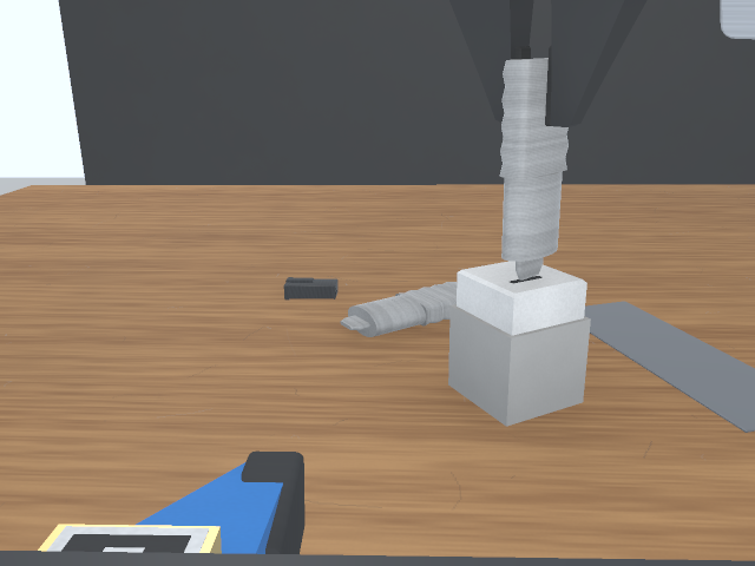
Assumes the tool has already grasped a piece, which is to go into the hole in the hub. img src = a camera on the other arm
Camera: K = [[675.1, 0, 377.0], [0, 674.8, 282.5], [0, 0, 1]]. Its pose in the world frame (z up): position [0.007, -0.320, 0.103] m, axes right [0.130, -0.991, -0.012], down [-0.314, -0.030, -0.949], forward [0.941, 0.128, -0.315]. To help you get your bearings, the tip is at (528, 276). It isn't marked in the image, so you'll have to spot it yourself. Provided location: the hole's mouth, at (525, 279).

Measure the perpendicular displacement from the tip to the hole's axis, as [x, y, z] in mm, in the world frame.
[1.4, 0.7, 0.0]
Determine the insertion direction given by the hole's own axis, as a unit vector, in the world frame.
[0.00, 0.00, -1.00]
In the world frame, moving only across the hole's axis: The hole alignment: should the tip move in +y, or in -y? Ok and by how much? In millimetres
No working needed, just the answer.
0.7 mm +y
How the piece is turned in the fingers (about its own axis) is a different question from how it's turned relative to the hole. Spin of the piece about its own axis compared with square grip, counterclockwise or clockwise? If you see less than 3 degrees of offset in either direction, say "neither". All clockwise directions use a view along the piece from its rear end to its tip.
neither
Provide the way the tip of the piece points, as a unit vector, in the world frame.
[0.02, -0.01, -1.00]
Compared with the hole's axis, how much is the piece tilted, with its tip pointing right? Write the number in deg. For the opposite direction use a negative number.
1
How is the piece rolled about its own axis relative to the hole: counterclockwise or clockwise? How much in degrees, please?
12 degrees counterclockwise
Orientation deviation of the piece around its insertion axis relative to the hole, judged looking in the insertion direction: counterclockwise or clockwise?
counterclockwise
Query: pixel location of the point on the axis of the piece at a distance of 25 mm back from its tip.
(532, 193)
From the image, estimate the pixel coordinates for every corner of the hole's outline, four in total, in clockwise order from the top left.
(507, 281), (538, 275), (543, 277), (512, 283)
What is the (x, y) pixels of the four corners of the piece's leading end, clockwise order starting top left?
(517, 279), (535, 272), (539, 274), (522, 280)
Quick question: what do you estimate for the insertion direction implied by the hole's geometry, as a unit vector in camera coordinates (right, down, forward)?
[0.01, 0.95, 0.31]
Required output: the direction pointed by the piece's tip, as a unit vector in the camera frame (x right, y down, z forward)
[0.03, 0.94, 0.33]
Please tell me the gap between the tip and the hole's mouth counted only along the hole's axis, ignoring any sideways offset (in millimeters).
1.4
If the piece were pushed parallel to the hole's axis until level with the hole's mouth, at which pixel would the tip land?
(528, 281)
